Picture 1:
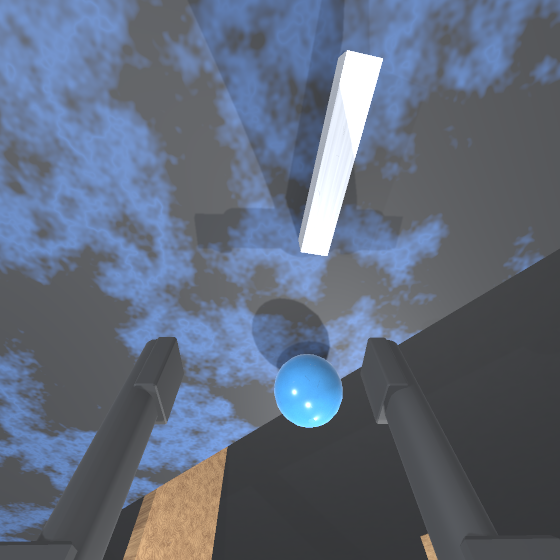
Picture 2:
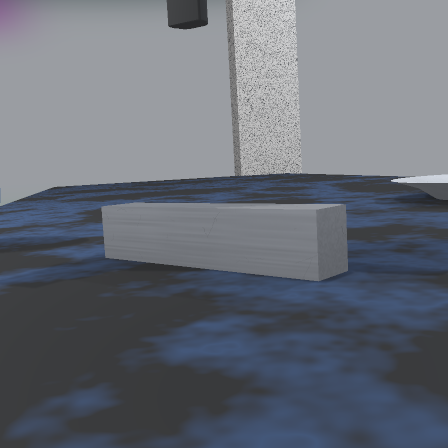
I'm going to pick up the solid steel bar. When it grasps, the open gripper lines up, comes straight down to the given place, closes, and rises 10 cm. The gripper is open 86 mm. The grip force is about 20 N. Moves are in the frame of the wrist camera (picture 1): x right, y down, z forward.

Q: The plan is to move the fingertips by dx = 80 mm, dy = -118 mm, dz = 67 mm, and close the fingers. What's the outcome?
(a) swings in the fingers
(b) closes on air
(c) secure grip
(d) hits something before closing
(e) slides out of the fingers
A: d

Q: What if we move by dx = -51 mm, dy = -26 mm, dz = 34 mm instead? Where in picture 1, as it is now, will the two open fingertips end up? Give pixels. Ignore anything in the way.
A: (114, 296) and (261, 297)

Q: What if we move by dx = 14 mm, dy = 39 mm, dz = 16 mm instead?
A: (218, 421) and (381, 421)

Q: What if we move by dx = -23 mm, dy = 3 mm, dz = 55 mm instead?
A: (175, 338) and (305, 339)

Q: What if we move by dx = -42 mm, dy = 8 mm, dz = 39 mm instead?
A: (133, 352) and (276, 353)
